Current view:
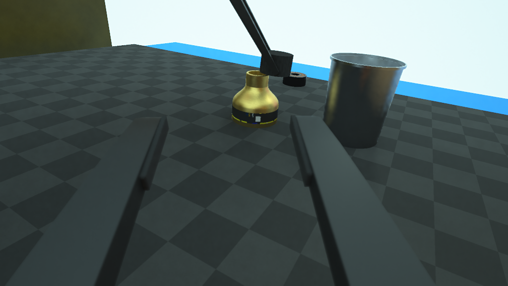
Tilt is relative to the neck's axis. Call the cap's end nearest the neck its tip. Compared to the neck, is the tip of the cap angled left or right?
Left.
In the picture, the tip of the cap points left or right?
left
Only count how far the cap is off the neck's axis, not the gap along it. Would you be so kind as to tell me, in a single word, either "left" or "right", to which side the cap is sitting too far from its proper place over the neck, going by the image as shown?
right
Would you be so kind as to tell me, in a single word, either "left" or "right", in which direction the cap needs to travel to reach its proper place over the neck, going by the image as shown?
left
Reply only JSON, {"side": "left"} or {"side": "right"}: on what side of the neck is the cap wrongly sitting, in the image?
{"side": "right"}
